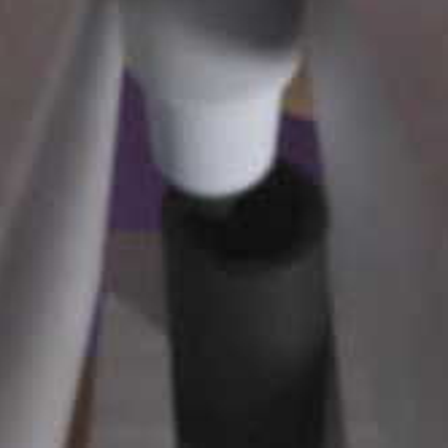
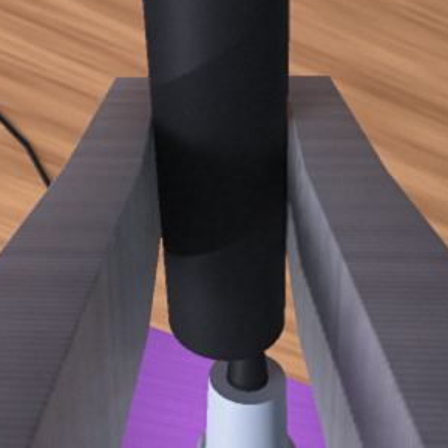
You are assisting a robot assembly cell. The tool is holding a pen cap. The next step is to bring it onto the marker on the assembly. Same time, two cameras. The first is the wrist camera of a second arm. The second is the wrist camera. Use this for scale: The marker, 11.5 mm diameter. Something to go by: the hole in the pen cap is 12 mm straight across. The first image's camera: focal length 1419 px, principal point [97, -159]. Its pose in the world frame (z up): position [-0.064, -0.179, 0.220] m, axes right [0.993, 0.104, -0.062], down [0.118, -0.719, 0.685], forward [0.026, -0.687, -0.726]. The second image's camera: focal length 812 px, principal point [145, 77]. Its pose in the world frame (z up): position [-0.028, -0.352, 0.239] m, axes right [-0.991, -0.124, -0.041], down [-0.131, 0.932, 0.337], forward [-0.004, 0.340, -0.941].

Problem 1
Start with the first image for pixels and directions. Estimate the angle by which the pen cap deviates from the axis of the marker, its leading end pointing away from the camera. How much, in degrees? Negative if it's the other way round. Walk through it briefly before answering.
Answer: Leading end at [243, 209]
30 mm back along its center line: [249, 412]
If it were straight, that would be at [240, 374]
The difference has a component of 39.1 px nearer to the camera
At about 9.28 px/mm, that's 39.1 / 9.28 = 4.2 mm
Its rear end leans asin(4.2 / 30) = 8° that way, so its leading end points further from the camera
=> 8

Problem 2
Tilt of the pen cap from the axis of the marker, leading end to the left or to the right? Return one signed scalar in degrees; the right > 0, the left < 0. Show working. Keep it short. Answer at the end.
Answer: Leading end at [243, 209]
30 mm back along its center line: [249, 412]
If it were straight, that would be at [240, 374]
The difference has a component of 8.9 px to the right
At about 9.83 px/mm, that's 8.9 / 9.83 = 0.9 mm
Its rear end leans asin(0.9 / 30) = 2° that way, so its leading end points to the left
=> -2
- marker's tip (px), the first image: [212, 201]
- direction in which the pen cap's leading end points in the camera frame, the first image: [-0.08, -0.83, -0.55]
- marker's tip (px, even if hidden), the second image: [247, 324]
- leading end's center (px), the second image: [226, 316]
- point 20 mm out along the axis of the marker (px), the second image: [248, 189]
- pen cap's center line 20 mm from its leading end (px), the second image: [222, 194]
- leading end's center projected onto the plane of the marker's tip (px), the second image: [226, 324]
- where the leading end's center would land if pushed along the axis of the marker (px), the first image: [244, 201]
